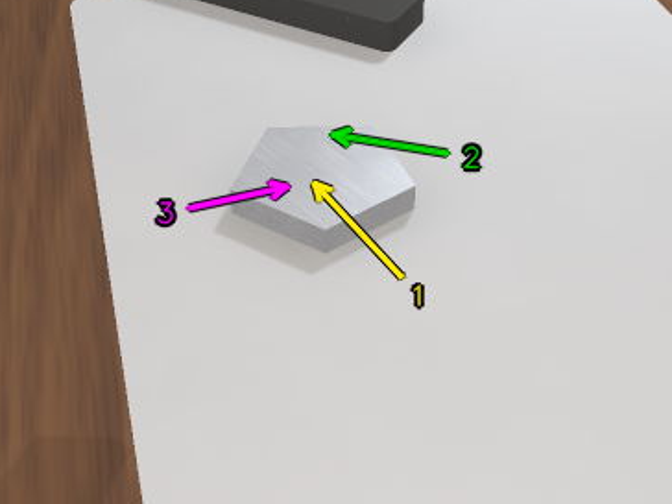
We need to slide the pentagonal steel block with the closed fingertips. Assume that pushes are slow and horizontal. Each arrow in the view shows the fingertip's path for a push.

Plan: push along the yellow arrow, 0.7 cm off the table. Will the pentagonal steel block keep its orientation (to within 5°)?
No
